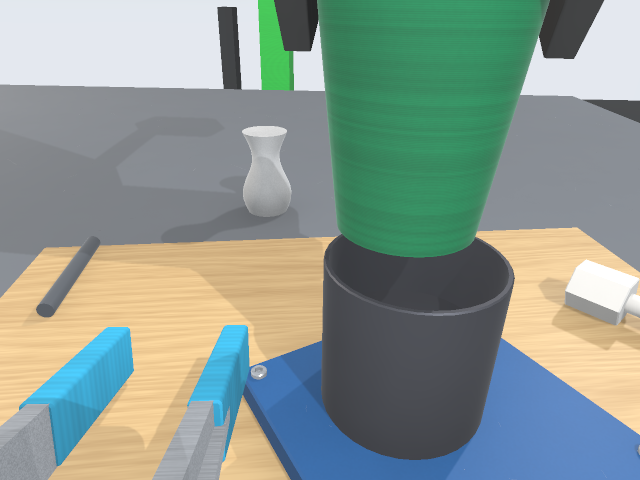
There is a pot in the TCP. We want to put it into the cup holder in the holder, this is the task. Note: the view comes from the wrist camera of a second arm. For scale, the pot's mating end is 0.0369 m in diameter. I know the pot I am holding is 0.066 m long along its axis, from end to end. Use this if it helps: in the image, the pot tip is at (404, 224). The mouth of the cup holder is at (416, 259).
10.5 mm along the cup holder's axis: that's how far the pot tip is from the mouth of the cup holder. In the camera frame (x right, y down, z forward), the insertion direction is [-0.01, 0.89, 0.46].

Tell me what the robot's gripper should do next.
It's lined up and straight, so slide it straight in.
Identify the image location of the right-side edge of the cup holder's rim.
(508, 269)
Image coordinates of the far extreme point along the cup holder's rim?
(419, 223)
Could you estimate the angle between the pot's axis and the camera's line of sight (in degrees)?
65.5
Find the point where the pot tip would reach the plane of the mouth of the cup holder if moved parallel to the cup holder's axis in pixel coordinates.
(401, 258)
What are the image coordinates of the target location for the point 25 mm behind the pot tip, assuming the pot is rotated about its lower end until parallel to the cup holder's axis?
(414, 132)
